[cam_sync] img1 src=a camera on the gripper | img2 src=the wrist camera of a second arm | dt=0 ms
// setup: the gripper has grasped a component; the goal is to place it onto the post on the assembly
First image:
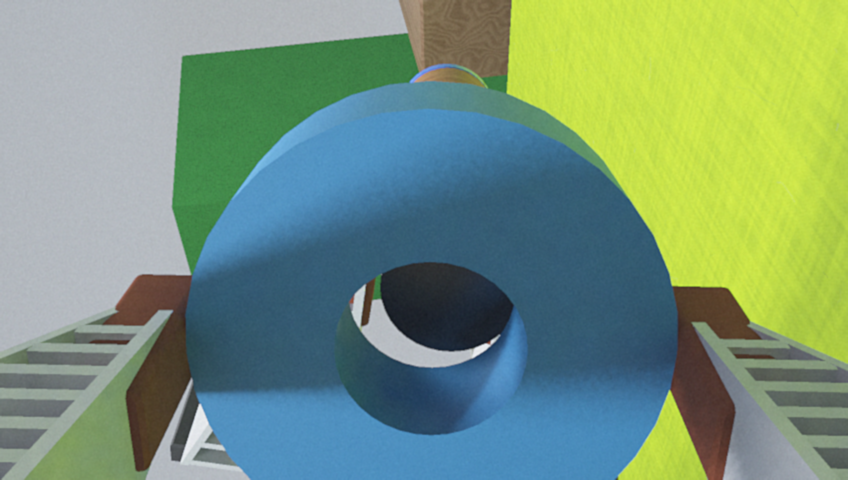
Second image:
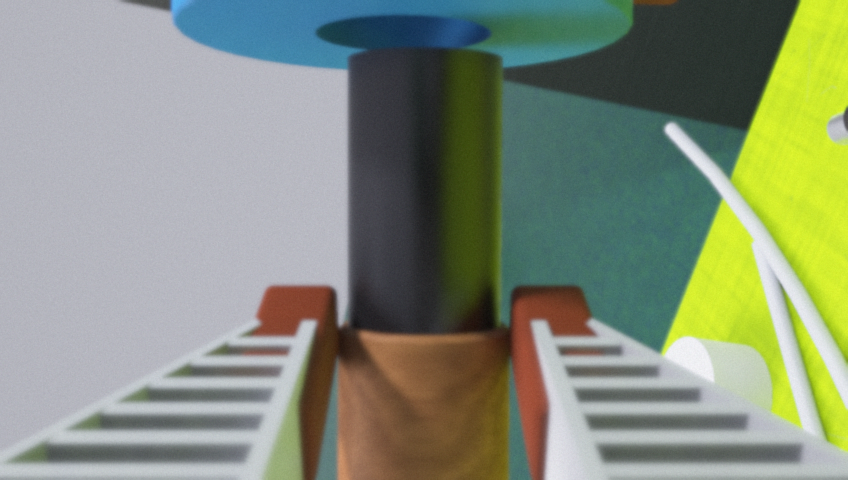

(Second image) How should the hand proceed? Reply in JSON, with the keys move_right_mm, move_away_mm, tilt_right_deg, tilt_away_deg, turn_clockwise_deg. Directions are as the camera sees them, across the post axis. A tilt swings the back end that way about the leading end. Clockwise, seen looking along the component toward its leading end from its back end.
{"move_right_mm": 2.6, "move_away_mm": -0.4, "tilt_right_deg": 0, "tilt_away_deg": -2, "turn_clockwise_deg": 0}
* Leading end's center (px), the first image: [431, 292]
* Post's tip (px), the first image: [451, 288]
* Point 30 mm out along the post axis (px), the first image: [455, 420]
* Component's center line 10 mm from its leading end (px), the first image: [431, 327]
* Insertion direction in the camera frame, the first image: [0.02, -0.37, 0.93]
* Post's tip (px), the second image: [425, 59]
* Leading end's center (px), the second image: [403, 35]
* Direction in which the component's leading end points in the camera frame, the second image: [0.00, 1.00, 0.02]
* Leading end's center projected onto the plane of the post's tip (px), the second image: [403, 59]
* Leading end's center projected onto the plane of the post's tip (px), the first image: [431, 283]
